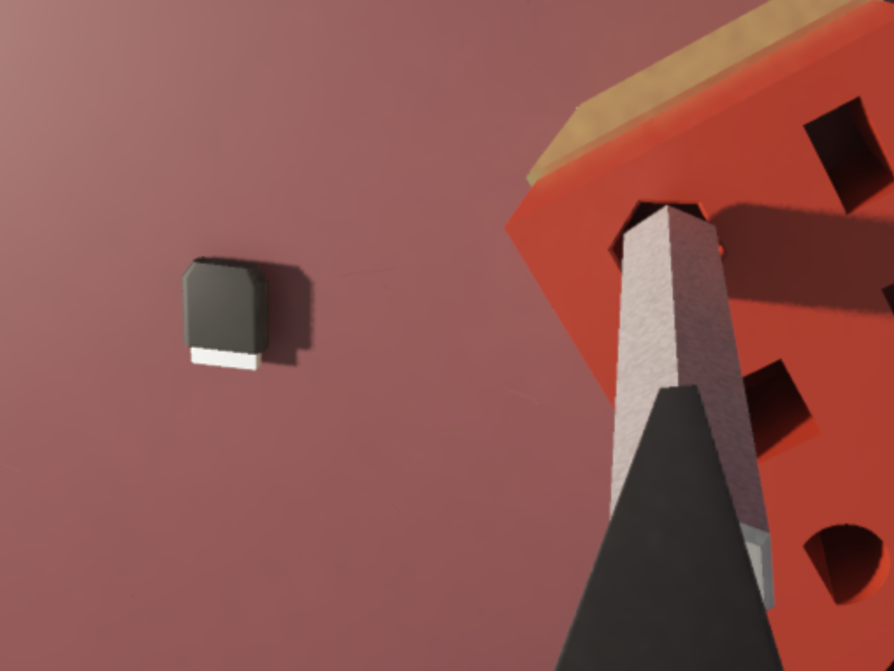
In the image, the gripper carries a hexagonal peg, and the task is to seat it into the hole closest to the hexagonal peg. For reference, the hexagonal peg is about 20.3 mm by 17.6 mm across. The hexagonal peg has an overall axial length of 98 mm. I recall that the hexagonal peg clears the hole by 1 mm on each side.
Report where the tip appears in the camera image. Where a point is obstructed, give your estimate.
(671, 251)

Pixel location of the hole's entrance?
(668, 251)

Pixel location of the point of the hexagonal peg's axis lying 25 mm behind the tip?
(675, 305)

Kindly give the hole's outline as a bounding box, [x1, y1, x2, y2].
[614, 203, 721, 298]

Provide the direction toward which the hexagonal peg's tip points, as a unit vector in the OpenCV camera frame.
[-0.04, -0.41, 0.91]

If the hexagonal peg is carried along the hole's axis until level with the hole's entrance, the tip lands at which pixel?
(672, 246)

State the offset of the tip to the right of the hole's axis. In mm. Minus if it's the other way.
0.8

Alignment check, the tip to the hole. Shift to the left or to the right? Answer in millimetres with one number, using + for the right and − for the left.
-0.8

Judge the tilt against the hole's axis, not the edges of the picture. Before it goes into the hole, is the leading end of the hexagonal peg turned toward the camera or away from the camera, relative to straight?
toward

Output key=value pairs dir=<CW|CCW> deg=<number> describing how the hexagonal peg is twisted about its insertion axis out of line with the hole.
dir=CW deg=23

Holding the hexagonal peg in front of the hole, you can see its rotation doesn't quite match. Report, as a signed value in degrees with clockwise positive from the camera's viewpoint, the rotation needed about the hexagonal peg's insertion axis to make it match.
-23 degrees

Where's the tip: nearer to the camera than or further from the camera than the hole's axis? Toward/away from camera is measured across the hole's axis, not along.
nearer

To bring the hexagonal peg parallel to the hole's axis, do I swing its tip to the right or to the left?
right

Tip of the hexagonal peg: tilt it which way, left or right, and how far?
3° to the right
